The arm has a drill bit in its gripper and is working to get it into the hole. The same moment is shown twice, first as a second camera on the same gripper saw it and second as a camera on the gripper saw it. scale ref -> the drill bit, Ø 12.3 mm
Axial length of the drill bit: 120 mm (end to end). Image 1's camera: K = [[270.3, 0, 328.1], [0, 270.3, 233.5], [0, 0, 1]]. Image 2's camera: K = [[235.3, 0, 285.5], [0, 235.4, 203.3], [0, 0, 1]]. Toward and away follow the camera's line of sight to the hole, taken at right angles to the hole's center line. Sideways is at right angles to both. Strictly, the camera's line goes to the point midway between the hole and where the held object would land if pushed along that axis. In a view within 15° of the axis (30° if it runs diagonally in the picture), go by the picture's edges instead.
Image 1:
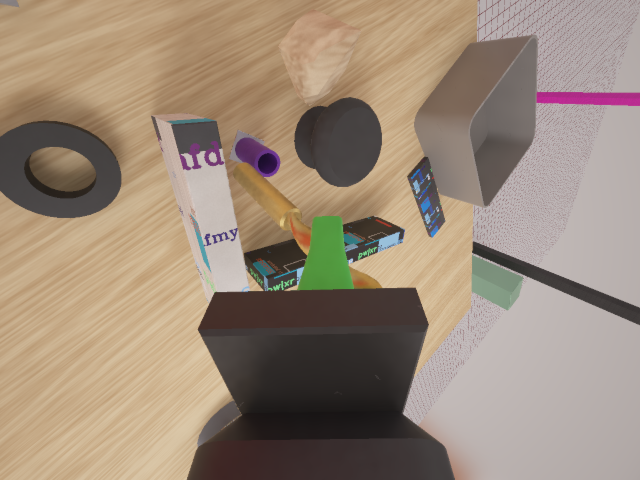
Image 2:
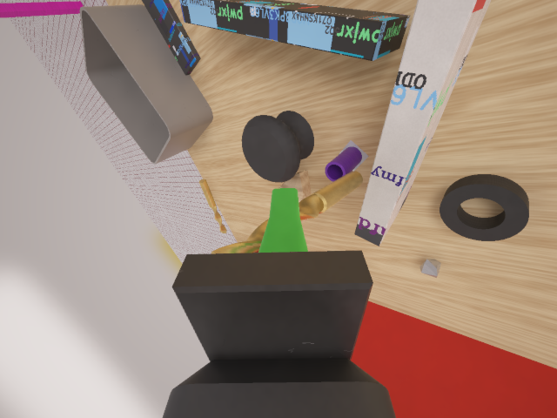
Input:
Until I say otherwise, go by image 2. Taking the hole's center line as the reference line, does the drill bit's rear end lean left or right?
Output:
Left
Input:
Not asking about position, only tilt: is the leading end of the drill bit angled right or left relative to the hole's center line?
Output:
Right
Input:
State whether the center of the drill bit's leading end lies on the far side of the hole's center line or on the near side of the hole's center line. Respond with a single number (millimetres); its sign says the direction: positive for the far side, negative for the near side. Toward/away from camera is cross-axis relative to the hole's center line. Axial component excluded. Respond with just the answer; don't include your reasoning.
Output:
-9.2
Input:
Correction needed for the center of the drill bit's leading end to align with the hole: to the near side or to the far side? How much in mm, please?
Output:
Far side, 9.2 mm
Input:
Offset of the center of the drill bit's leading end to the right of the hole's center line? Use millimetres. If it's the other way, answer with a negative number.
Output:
+14.0
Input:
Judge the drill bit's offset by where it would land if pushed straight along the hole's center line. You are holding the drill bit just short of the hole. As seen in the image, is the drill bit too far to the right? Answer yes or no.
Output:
Yes
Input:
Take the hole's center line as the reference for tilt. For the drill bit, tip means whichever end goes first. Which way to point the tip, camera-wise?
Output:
Toward the camera.
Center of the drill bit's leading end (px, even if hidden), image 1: (242, 171)
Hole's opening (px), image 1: (267, 163)
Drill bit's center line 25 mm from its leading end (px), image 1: (263, 192)
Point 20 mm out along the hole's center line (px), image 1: (282, 173)
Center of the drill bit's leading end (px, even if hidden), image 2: (355, 178)
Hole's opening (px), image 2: (334, 172)
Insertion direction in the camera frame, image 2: [0.57, -0.49, 0.66]
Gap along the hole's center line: 1.9 mm
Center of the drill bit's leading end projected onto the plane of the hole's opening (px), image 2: (356, 177)
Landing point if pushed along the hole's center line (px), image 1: (241, 170)
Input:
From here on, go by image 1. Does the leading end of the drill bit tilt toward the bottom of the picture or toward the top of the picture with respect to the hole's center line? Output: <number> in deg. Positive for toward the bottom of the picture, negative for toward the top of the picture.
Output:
-9
